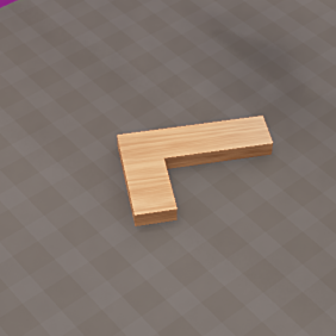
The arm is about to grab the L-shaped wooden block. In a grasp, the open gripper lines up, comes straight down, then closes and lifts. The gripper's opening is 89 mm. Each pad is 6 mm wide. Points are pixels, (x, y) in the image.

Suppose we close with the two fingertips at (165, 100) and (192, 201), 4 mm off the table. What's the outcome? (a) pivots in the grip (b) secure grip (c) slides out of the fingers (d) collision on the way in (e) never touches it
b
